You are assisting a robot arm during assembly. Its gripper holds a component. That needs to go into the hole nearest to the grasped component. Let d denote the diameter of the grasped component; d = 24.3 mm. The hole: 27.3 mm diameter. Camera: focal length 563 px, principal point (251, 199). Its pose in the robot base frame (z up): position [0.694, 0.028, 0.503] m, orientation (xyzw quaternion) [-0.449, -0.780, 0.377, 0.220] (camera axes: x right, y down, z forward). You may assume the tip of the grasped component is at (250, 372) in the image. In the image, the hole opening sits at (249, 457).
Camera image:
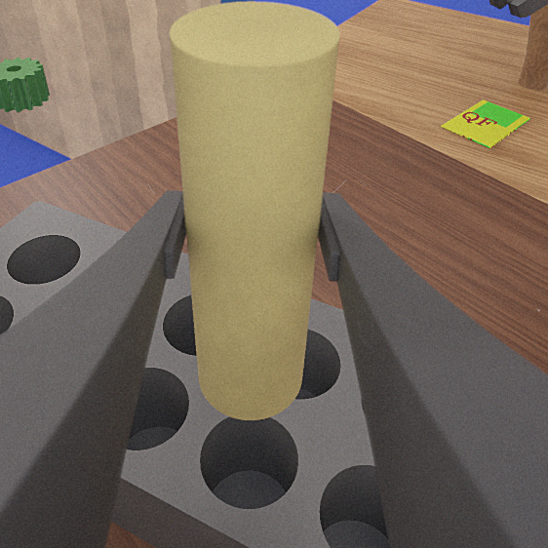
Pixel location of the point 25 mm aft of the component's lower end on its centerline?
(251, 299)
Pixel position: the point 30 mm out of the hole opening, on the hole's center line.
(249, 395)
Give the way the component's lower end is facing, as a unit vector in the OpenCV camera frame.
[-0.01, 0.79, 0.62]
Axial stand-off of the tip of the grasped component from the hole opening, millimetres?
40 mm
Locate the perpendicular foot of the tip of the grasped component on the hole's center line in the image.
(249, 372)
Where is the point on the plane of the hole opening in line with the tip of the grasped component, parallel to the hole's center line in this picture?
(249, 457)
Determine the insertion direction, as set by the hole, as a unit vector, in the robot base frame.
[0.00, 0.00, -1.00]
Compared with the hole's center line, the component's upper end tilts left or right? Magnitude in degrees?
0 degrees
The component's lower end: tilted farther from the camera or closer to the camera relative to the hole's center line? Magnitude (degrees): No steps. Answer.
0 degrees
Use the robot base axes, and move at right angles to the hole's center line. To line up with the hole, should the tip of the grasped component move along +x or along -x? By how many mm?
0 mm
